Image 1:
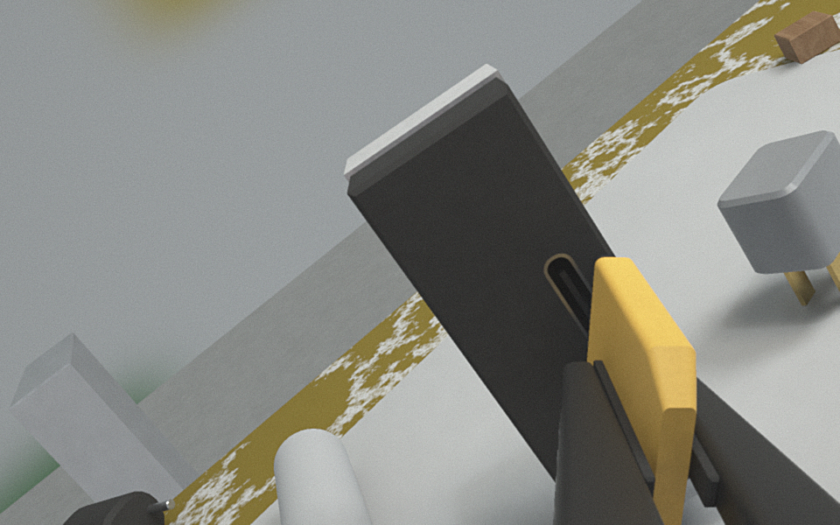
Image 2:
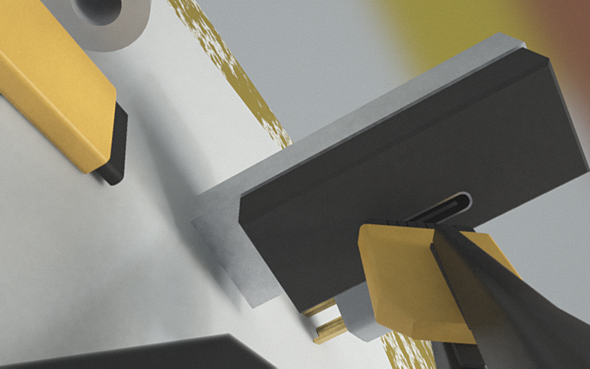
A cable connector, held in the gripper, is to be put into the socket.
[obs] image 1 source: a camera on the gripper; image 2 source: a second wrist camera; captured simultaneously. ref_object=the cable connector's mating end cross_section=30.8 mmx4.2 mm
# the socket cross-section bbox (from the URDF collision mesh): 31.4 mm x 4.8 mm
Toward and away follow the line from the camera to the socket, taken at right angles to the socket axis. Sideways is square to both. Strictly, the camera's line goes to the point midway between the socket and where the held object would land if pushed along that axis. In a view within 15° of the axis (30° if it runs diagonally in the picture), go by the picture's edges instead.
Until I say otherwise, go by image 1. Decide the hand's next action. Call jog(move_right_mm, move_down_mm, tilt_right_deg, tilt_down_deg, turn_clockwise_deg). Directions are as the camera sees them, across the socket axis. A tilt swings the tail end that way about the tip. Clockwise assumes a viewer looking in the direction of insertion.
jog(-0.2, -0.3, 2, -3, -34)
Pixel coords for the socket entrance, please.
(594, 322)
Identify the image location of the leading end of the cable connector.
(598, 328)
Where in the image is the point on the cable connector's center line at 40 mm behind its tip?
(654, 443)
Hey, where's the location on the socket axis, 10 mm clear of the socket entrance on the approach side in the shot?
(607, 342)
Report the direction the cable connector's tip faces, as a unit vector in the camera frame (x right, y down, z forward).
[0.00, -0.35, 0.94]
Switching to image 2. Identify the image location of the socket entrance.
(417, 223)
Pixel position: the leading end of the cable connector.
(418, 228)
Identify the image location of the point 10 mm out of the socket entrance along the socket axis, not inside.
(426, 241)
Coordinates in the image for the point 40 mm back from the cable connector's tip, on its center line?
(457, 309)
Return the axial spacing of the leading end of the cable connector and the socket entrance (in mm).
2.7 mm
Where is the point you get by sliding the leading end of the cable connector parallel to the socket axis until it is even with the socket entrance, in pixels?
(416, 224)
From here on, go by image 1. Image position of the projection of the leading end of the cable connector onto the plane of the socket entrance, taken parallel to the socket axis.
(595, 323)
